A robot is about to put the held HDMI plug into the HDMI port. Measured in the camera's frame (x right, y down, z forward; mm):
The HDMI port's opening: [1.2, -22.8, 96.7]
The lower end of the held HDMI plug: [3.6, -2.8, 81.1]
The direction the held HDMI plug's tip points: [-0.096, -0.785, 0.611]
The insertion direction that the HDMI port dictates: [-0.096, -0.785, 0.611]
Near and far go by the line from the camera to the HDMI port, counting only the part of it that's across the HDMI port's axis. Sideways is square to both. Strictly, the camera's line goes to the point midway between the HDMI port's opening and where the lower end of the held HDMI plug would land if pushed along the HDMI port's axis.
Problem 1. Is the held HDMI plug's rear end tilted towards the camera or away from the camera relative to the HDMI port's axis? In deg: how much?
0°

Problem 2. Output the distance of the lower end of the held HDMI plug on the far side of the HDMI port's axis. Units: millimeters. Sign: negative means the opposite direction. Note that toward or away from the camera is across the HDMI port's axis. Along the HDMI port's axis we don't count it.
0.0

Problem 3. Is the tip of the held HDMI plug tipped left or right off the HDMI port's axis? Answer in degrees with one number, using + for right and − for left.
0
